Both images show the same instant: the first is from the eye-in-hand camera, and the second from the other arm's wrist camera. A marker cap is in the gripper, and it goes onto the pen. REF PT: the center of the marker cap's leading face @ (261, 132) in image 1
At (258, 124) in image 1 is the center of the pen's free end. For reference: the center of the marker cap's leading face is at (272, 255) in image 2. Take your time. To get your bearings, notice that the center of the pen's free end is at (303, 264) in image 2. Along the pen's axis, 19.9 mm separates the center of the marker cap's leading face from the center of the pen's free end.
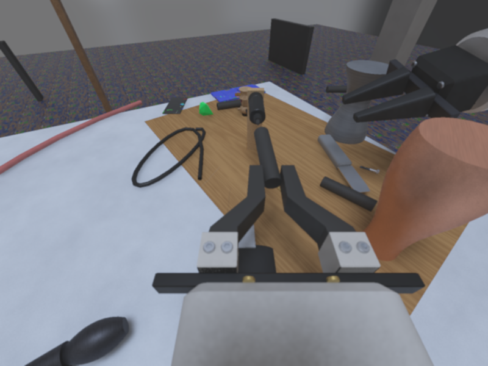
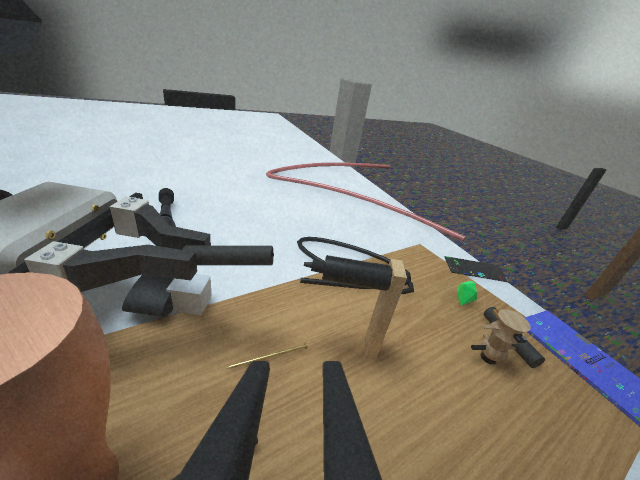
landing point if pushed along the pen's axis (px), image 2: (304, 261)
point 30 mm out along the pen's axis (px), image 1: (259, 142)
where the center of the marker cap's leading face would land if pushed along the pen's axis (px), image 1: (259, 120)
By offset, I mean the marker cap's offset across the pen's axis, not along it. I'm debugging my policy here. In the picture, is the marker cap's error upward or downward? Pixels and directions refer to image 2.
Upward
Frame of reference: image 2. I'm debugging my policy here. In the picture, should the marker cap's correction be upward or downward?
Downward
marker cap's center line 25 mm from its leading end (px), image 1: (266, 153)
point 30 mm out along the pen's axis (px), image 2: (256, 256)
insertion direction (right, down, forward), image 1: [0.00, -0.71, 0.71]
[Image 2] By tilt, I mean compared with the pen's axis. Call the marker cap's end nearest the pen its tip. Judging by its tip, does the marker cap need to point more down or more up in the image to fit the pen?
down
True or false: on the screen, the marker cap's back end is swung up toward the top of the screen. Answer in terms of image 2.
False
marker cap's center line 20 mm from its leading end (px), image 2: (240, 255)
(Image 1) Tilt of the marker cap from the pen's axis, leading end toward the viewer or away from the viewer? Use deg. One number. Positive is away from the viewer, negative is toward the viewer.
-8
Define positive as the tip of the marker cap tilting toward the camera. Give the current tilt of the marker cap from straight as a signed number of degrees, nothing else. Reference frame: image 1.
8
